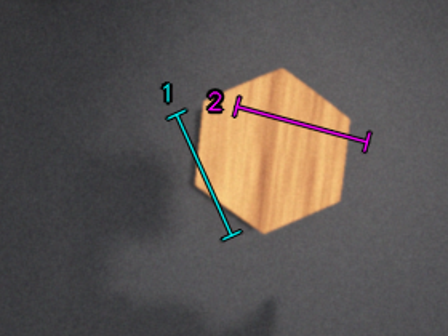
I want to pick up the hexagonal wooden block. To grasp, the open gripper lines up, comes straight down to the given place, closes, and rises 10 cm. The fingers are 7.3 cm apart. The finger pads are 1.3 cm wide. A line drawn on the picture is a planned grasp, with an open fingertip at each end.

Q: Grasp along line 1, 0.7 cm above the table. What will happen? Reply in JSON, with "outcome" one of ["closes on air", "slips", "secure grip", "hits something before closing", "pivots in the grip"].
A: {"outcome": "slips"}
